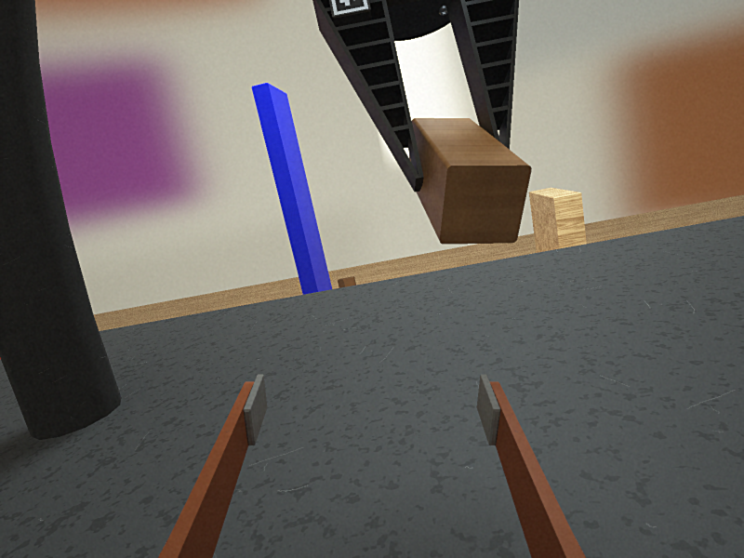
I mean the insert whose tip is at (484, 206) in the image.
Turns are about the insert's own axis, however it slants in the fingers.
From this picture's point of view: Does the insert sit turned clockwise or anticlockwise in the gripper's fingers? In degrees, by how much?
11° clockwise

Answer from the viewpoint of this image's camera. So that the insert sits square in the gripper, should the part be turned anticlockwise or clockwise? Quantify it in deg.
11° anticlockwise
